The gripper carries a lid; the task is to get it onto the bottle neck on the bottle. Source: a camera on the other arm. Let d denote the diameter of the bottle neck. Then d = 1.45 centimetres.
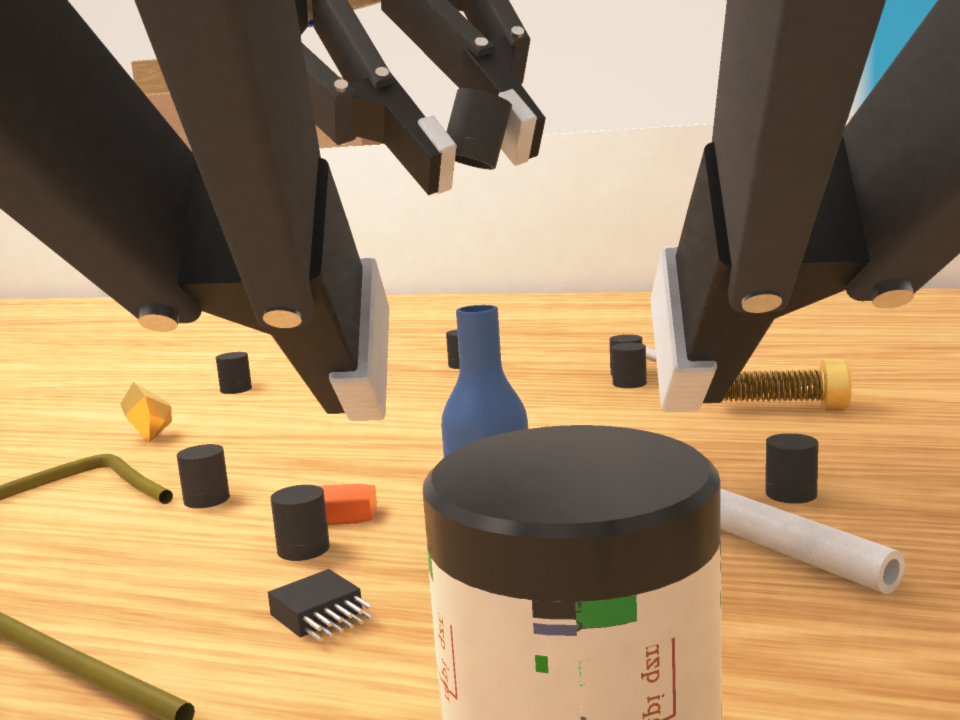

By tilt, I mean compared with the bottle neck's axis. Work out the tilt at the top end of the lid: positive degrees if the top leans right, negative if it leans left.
+19°
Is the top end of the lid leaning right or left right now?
Right
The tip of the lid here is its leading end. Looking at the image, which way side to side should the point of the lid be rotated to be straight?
Right
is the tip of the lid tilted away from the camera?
no
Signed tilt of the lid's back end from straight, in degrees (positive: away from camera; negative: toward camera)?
+11°
